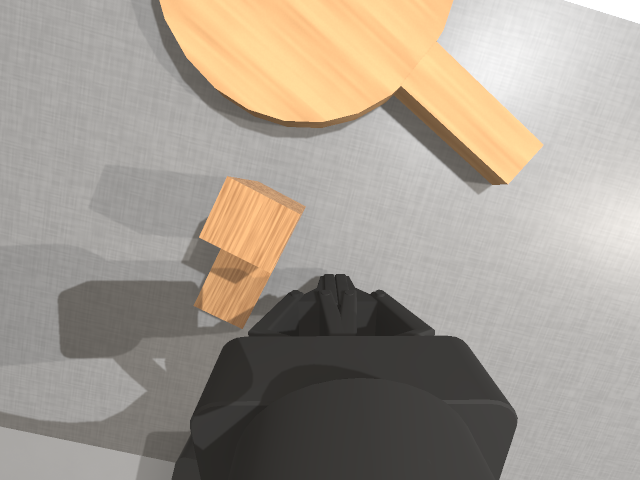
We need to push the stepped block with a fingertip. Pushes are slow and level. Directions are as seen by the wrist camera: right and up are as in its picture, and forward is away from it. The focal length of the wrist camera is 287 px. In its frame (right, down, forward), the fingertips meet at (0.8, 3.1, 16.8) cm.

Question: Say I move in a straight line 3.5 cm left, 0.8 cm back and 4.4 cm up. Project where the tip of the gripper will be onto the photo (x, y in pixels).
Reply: (272, 216)

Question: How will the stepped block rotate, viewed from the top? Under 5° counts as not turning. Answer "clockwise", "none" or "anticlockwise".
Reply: anticlockwise
